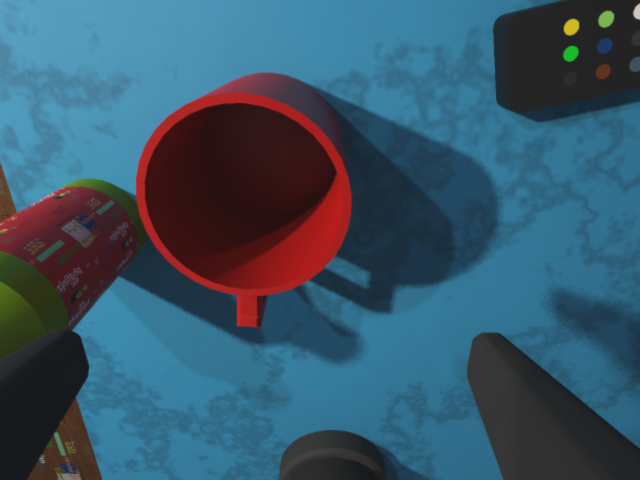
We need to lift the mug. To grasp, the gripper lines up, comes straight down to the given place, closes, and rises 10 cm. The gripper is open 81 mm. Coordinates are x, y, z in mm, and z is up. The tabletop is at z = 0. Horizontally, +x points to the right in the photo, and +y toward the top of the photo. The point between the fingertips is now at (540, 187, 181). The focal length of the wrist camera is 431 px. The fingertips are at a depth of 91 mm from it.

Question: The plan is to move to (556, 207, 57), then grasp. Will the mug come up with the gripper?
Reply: Yes.
